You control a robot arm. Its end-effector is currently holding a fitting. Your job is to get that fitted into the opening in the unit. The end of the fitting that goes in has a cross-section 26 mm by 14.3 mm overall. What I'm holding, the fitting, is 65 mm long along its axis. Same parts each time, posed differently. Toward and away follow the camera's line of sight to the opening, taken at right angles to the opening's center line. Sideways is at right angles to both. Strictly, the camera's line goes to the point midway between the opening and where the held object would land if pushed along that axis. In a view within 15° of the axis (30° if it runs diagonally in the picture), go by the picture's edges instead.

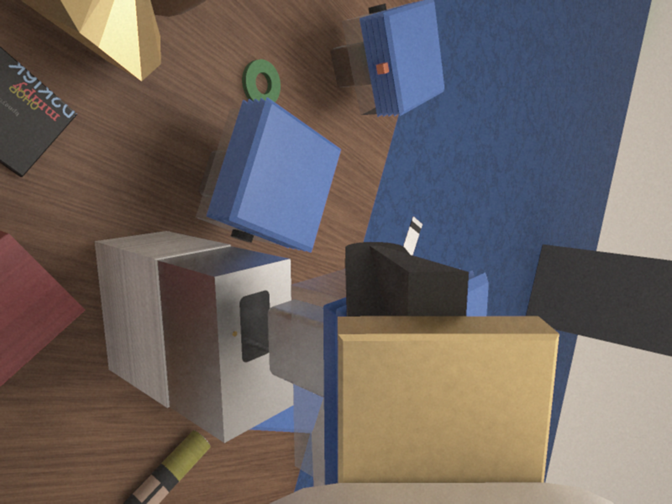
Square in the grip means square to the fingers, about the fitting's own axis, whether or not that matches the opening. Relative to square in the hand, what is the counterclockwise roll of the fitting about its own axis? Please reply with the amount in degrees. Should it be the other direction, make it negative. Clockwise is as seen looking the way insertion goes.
0
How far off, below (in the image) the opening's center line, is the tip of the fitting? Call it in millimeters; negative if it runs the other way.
0.0
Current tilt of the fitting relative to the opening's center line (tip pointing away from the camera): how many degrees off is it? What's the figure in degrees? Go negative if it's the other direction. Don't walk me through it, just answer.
0
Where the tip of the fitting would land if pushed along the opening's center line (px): (255, 326)
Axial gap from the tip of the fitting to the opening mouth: 15.1 mm

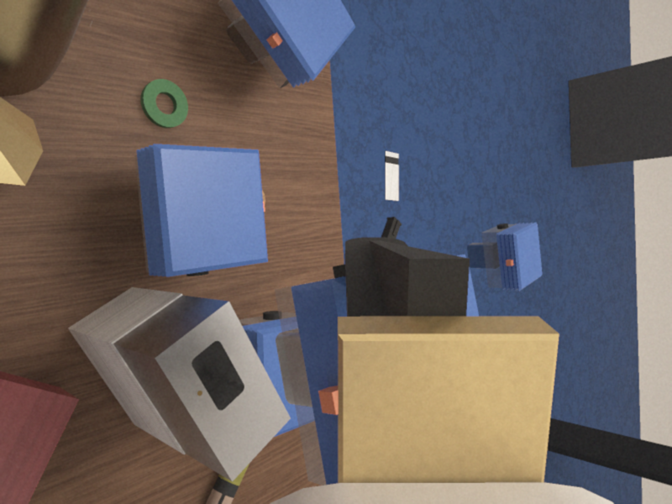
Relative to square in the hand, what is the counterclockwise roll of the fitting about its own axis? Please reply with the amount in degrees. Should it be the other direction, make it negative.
-2
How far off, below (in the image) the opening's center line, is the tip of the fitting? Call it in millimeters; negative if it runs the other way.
-11.9
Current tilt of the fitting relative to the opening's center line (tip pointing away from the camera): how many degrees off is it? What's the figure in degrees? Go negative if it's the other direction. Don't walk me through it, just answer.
8
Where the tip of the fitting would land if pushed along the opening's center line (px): (245, 352)
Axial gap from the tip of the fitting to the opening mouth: 31.8 mm

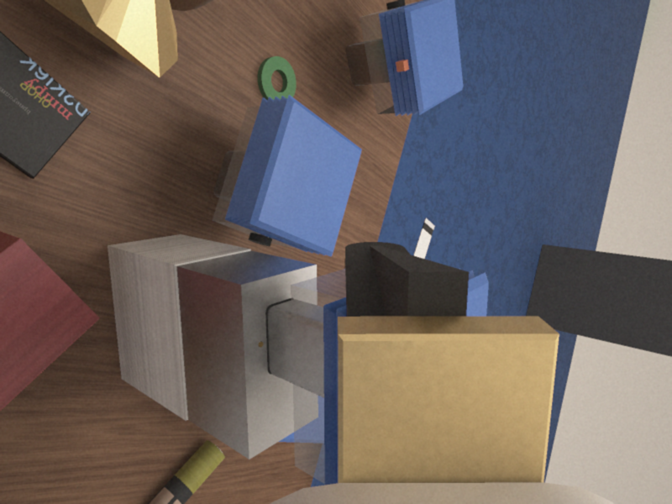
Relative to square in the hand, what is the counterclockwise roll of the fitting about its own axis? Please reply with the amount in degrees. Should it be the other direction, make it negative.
0
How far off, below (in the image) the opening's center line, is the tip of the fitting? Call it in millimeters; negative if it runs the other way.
0.0
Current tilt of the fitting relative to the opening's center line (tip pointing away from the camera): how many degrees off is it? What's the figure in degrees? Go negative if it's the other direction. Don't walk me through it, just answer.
0
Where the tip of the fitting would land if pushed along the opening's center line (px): (281, 335)
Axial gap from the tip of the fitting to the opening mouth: 0.5 mm

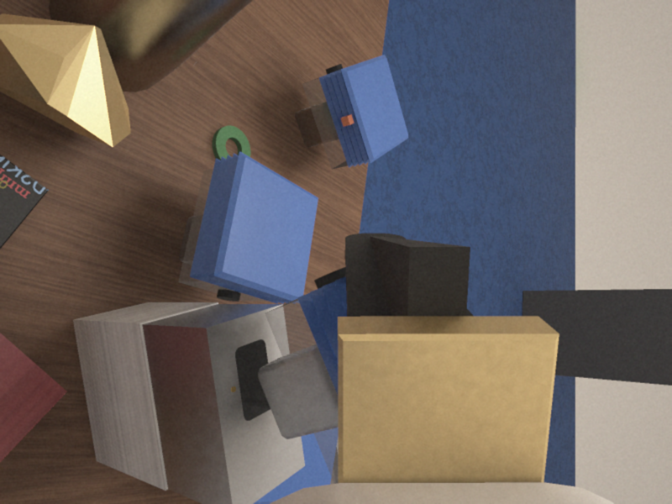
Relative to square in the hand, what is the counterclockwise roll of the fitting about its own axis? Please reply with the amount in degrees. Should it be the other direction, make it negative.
-3
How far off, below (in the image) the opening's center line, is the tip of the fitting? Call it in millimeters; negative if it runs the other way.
4.8
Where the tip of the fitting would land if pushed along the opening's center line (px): (266, 395)
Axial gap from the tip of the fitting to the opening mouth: 7.9 mm

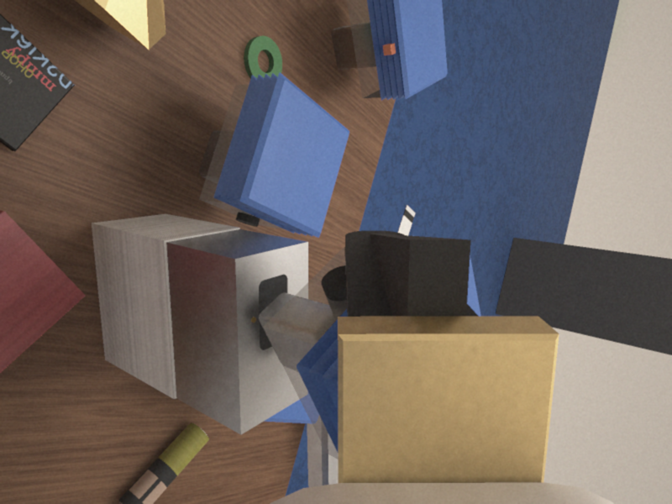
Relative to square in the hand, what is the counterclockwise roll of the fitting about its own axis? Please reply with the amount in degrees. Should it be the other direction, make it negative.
26
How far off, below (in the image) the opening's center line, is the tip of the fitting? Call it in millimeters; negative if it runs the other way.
4.9
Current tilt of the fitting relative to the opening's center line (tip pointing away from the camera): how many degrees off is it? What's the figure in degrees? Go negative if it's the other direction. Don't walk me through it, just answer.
3
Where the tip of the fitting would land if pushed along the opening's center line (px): (274, 326)
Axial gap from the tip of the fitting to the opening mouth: 4.1 mm

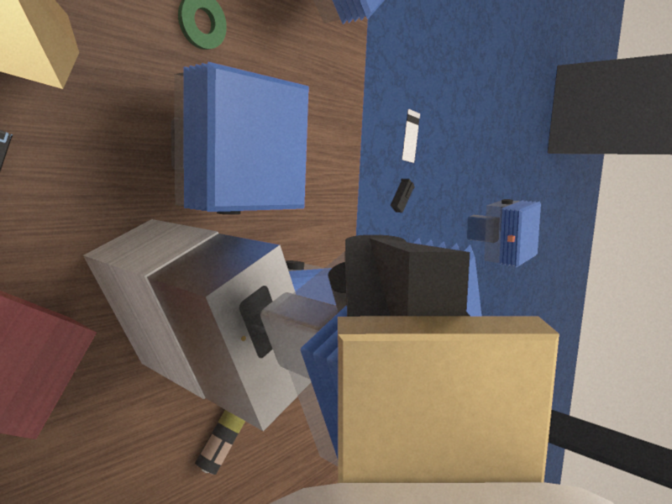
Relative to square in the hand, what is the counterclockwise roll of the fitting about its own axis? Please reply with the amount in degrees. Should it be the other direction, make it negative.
20
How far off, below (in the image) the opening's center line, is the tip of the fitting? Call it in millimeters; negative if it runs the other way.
0.0
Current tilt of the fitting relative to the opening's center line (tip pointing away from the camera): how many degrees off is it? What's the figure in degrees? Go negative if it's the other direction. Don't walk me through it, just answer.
0
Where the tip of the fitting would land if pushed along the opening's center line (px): (262, 322)
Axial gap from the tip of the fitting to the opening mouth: 10.9 mm

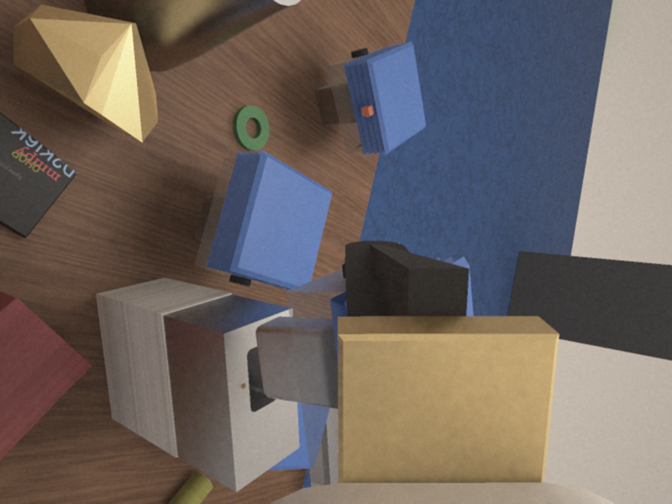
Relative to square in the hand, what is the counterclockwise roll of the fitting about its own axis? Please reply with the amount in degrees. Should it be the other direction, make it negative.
-1
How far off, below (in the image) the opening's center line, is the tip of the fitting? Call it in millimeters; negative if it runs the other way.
-8.0
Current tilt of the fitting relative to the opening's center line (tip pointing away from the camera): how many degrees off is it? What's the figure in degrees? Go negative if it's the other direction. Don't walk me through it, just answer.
-3
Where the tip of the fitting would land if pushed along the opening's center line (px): (240, 345)
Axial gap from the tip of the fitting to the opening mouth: 17.0 mm

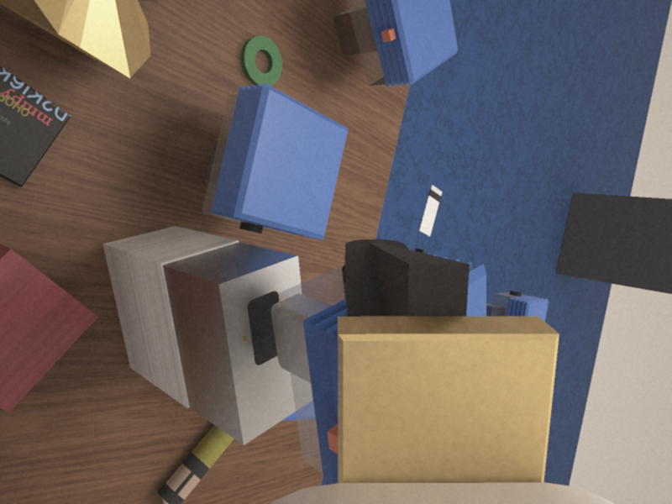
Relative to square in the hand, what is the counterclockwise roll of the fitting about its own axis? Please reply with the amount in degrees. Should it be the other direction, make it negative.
8
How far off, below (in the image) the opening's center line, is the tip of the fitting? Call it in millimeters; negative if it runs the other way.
-2.3
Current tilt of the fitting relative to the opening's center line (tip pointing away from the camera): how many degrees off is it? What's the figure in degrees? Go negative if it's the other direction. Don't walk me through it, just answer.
2
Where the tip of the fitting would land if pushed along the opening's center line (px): (275, 324)
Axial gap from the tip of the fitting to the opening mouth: 8.2 mm
